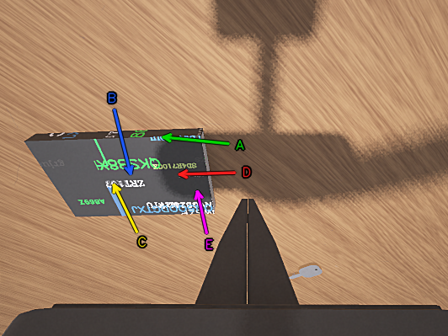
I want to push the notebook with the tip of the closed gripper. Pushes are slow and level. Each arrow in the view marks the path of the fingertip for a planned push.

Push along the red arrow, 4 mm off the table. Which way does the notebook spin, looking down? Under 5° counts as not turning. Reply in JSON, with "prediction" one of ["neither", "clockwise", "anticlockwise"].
{"prediction": "neither"}
